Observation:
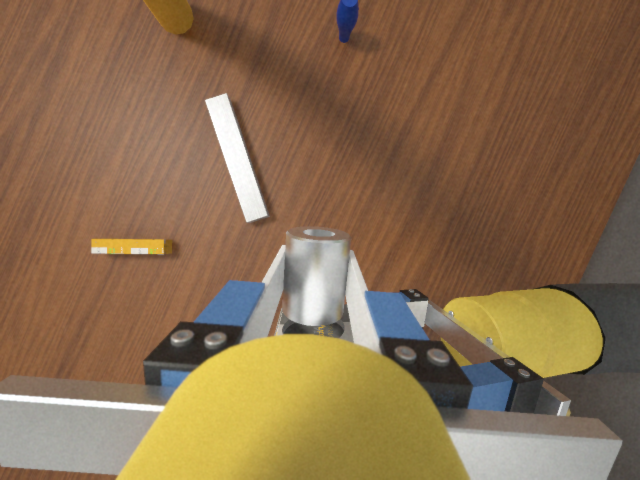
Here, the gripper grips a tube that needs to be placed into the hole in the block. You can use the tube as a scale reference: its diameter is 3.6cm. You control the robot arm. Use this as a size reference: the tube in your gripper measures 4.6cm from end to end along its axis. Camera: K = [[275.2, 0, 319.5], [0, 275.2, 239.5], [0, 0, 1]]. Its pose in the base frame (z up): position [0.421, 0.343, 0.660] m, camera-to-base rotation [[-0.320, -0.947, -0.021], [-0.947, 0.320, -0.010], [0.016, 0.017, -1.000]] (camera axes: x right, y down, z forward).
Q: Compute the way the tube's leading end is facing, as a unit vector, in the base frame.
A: [-0.90, 0.38, -0.23]

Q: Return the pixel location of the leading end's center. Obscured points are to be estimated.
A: (312, 309)

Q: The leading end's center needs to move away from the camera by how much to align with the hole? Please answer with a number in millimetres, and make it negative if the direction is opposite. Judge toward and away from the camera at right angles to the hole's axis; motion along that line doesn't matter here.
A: -3

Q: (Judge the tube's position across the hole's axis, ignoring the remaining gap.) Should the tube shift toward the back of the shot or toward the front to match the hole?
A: Toward the front

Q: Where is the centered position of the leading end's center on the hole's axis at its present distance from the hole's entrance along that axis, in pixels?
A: (312, 311)

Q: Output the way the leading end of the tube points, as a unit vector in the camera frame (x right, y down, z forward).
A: [-0.08, 0.97, 0.24]

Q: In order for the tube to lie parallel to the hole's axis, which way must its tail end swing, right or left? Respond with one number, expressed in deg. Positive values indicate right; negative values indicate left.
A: -6.6

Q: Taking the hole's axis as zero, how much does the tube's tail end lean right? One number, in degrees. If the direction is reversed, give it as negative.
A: 6.6

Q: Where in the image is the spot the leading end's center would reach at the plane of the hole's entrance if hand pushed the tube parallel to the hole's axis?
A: (313, 324)

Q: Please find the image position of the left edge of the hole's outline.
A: (282, 329)

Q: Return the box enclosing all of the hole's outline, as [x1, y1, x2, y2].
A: [282, 311, 344, 346]

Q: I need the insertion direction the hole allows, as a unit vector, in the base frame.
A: [-0.94, 0.27, -0.23]

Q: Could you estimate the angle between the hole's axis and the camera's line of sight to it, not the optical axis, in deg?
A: 58.5 degrees

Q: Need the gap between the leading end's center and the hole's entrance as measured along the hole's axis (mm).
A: 10 mm

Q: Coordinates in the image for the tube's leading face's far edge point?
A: (312, 295)

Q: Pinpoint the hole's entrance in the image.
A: (313, 327)

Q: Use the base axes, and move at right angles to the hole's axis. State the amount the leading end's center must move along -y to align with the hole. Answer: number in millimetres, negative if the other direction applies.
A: 0

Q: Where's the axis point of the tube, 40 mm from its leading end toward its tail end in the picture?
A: (318, 244)
